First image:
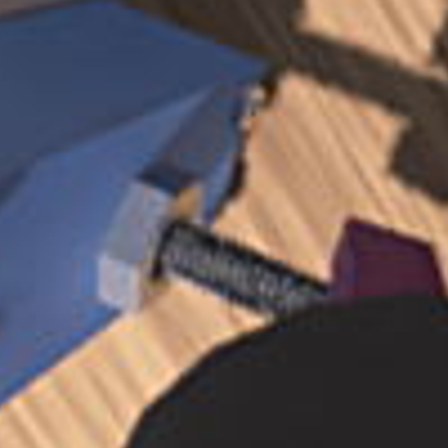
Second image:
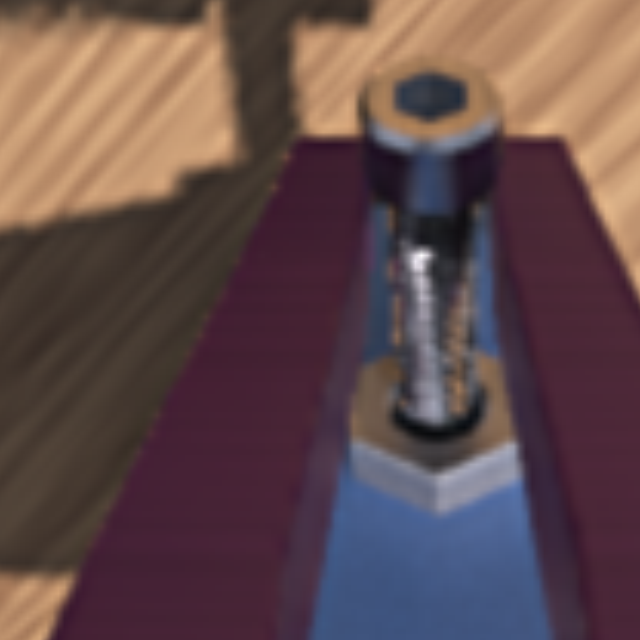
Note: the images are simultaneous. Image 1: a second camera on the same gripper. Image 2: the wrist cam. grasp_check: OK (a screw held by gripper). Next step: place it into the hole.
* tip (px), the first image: [175, 246]
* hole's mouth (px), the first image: [170, 247]
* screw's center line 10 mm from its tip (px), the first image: [246, 277]
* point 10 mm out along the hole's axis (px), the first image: [241, 279]
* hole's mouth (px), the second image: [438, 403]
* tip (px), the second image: [437, 394]
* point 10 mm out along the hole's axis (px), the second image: [437, 333]
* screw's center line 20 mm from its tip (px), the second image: [434, 250]
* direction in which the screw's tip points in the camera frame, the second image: [0.02, 0.73, 0.68]
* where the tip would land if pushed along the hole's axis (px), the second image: [437, 396]
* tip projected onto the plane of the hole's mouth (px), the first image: [173, 245]

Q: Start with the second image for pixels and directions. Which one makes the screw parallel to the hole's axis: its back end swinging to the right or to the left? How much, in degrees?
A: 1° right

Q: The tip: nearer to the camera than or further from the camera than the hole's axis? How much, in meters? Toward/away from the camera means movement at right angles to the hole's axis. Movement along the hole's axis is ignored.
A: 0.0009 m further
